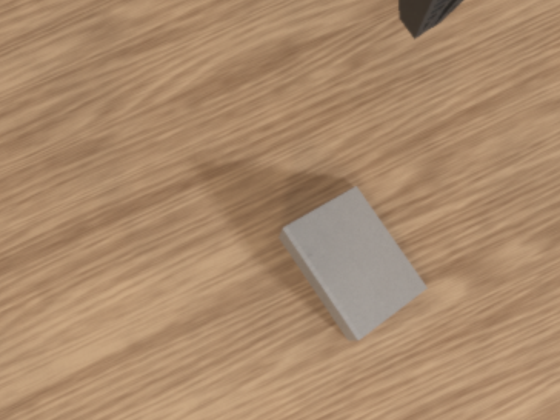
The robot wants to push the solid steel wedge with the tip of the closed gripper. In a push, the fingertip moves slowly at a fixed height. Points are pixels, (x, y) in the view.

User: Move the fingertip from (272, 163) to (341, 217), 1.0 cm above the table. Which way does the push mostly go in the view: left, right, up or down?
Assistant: right

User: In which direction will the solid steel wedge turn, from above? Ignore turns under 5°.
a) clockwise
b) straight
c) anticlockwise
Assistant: a
